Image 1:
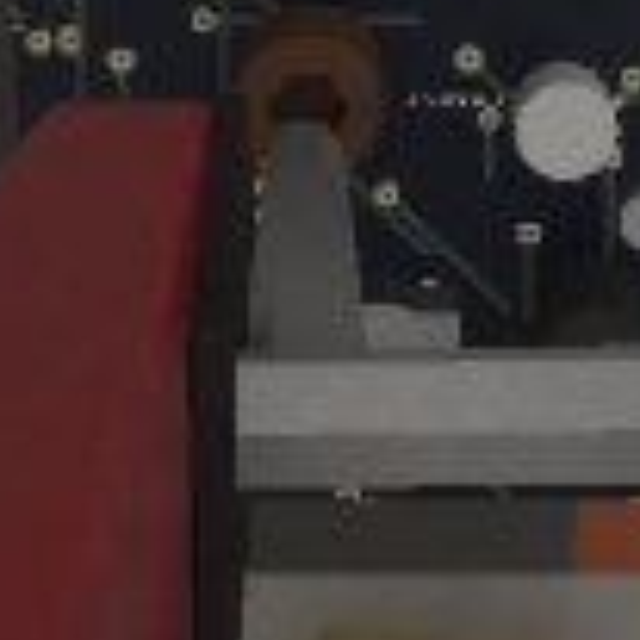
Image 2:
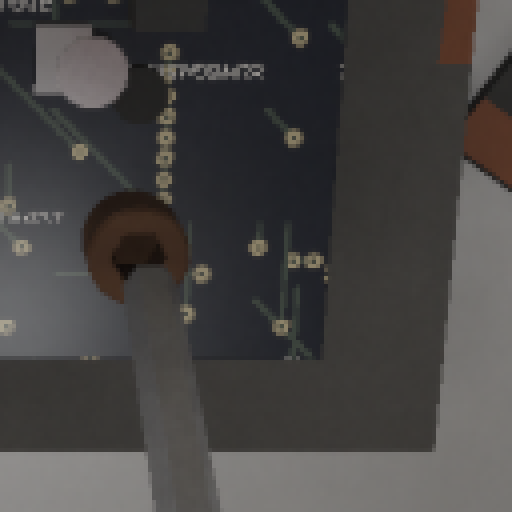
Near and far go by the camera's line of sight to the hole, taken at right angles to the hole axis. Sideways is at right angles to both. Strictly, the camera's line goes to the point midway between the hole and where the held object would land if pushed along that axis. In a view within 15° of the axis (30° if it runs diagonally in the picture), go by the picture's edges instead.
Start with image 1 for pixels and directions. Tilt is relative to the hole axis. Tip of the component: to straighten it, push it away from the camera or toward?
Toward
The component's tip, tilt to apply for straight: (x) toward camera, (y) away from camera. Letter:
x
